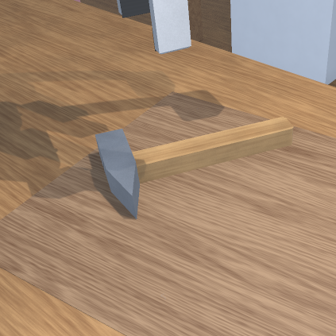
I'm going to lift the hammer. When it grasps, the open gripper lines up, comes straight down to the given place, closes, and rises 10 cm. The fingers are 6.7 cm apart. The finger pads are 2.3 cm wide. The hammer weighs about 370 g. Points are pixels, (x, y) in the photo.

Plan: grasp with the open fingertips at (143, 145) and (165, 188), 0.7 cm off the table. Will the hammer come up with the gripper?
Yes.
